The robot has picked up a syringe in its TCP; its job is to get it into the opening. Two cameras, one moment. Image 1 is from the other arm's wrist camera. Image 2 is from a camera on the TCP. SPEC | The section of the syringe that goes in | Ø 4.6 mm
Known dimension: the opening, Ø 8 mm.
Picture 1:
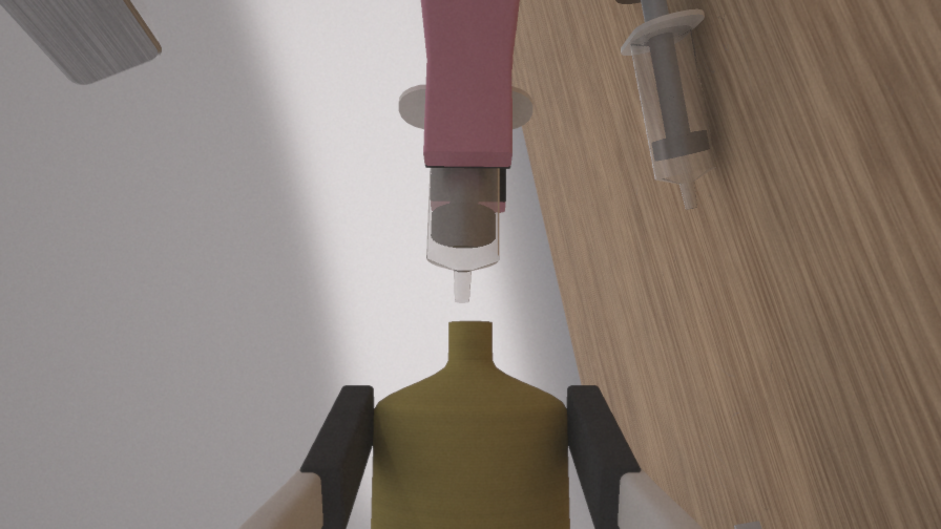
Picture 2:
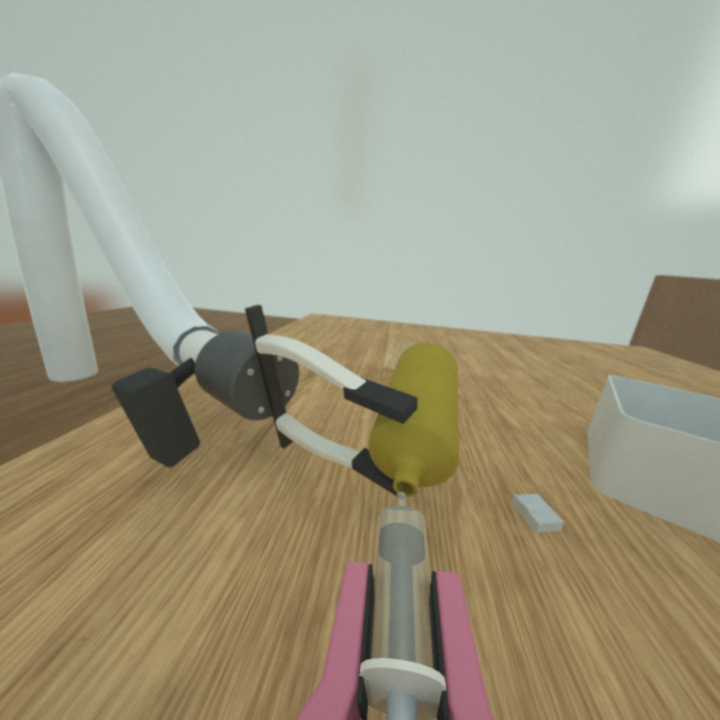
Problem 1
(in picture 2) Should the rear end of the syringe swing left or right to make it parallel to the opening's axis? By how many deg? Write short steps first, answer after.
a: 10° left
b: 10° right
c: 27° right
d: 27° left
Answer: Tip at [401, 494]
50 mm back along its center line: [401, 657]
If it were straight, that would be at [372, 648]
The difference has a component of 31.7 px right
At about 3.78 px/mm, that's 31.7 / 3.78 = 8.4 mm
Its rear end leans asin(8.4 / 50) = 10° that way, so its tip points left
=> a
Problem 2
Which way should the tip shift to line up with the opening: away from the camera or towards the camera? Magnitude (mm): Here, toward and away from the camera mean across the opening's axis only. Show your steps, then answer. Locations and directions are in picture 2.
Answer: Picture 2: tip at [401, 494], opening at [405, 488]
Picture 1: tip at [462, 301], opening at [470, 322]
Let g be the gap along the axis, d the offset away from picture 2's camera, and s the offset to the right in picture 2
s ≈ -1.1 mm
In picture 2 it looks 2.9 mm out along the axis: 0.8 g + 0.6 d = 2.9
In picture 1 it looks -2.1 mm across the axis (right is positive): 0.99 d + 0.12 s = -2.1
Solving: g = 5.1 mm, d = -2.0 mm
=> away, 2.0 mm
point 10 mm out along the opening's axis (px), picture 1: [470, 282]
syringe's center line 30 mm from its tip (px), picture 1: [464, 193]
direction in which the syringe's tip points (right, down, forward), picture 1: [-0.01, 0.95, -0.33]
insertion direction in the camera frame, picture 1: [0.00, 0.99, -0.16]
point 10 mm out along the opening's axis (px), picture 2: [401, 508]
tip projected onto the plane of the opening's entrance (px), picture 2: [403, 484]
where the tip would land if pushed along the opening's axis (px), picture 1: [461, 322]
